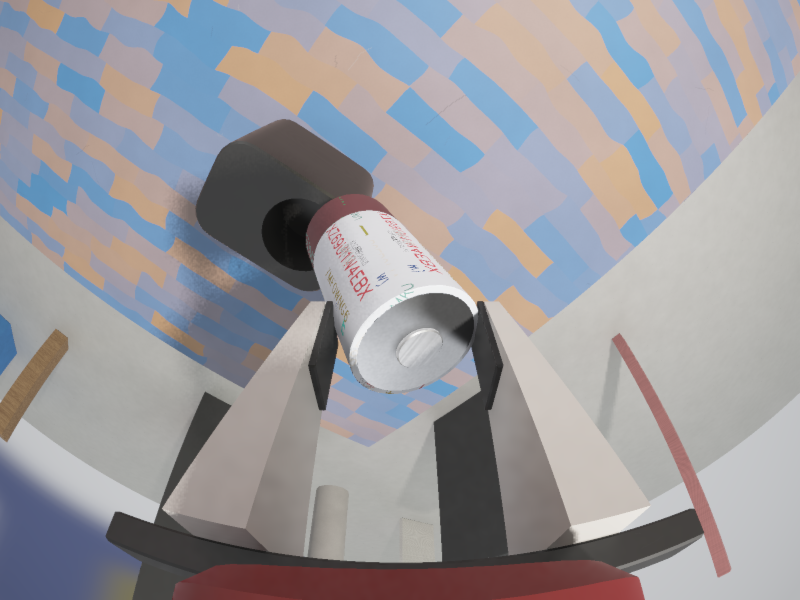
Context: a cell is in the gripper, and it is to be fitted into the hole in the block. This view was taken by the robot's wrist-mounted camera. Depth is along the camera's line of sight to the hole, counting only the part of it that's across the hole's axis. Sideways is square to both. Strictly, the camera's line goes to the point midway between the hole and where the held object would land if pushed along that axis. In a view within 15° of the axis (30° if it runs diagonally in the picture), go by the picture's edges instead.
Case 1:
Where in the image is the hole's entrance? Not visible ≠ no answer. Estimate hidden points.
[299, 236]
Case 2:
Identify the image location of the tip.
[350, 236]
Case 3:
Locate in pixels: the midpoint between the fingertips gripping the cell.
[404, 323]
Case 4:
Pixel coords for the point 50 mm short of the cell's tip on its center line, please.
[401, 318]
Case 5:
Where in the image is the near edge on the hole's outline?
[313, 201]
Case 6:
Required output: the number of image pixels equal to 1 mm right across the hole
2.4
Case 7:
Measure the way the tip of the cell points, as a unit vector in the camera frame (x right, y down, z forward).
[-0.37, -0.56, 0.74]
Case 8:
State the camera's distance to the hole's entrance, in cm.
14.8 cm
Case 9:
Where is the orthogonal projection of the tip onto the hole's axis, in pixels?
[292, 250]
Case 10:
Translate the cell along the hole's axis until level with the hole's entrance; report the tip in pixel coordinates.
[354, 223]
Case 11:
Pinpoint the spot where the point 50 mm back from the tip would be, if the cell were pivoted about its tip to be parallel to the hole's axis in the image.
[327, 326]
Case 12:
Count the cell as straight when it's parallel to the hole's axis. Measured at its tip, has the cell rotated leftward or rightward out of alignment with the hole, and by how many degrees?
Leftward, 19°
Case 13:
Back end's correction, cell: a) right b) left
b
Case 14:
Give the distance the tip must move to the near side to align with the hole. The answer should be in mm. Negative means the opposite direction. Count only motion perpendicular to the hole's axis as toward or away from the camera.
-15
